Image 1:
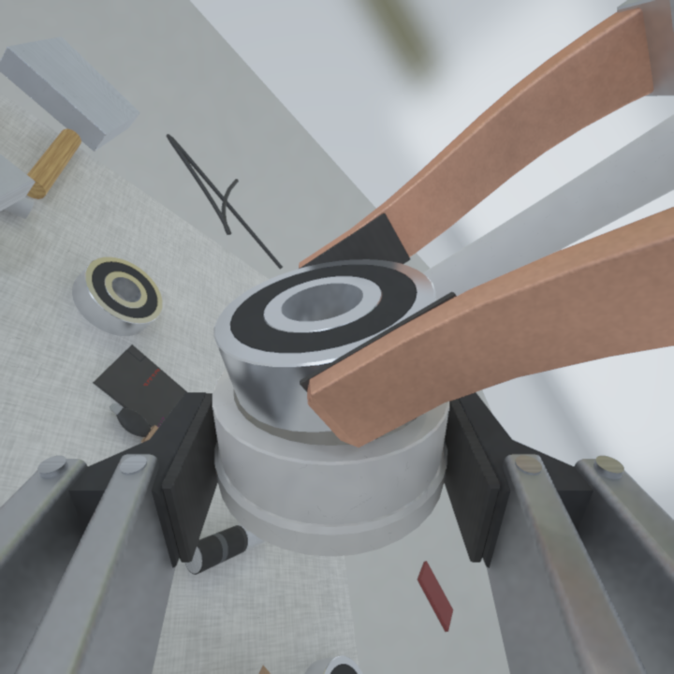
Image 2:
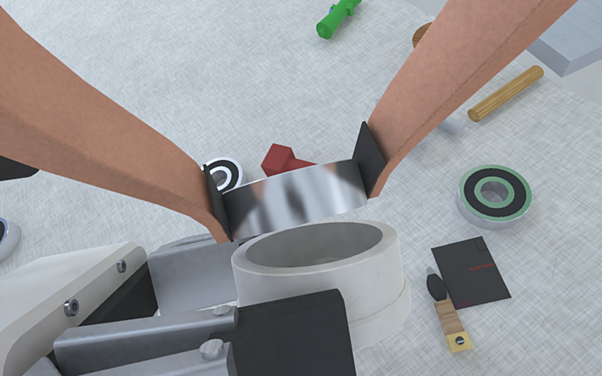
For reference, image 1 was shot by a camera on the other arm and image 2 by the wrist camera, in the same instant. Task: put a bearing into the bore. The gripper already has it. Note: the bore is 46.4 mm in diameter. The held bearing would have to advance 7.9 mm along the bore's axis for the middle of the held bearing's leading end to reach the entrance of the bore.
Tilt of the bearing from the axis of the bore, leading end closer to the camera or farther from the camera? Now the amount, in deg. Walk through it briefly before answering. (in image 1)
Leading end at (334, 358)
10 mm back along its center line: (326, 320)
If it were straight, that would be at (334, 318)
The difference has a component of 1.6 px closer to the camera
At about 1.81 px/mm, that's 1.6 / 1.81 = 0.9 mm
Its tail end leans asin(0.9 / 10) = 5° that way, so its leading end points farther from the camera
Answer: 5 deg farther
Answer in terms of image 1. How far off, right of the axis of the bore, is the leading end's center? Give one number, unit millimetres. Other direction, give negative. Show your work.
Leading end at (334, 358), bore at (330, 381)
Gap along the axis ≈ 7.9 mm
Pushed straight in, it lands at (334, 388)
Its miss has a component of 3.4 px right
Scale that way ≈ 4.18 px/mm
Offset = 3.4 / 4.18 = 0.8 mm
Answer: 0.8
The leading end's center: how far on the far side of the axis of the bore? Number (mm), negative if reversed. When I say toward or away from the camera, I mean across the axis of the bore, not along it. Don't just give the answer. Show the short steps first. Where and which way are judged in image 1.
Image 1: leading end at (334, 358), bore at (330, 381)
Image 2: leading end at (300, 220), bore at (313, 241)
Let g be the gap along the axis, d the offset away from image 1's camera, and s the offset to the right in image 1
s ≈ 0.8 mm
In image 1 it looks 5.1 mm out along the axis: 0.85 g + 0.53 d = 5.1
In image 2 it looks -3.1 mm across the axis (right is positive): 1.0 d + 0.07 s = -3.1
Solving: g = 8.0 mm, d = -3.2 mm
Answer: -3.2
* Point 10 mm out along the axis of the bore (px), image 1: (330, 344)
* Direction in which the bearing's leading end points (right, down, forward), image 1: [0.18, 0.85, 0.50]
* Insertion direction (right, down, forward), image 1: [0.00, 0.90, 0.43]
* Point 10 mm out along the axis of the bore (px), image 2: (308, 212)
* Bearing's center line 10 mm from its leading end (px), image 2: (292, 191)
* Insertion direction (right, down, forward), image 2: [0.16, 0.98, 0.14]
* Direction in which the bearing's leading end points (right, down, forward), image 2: [0.25, 0.97, -0.04]
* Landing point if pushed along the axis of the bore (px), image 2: (304, 243)
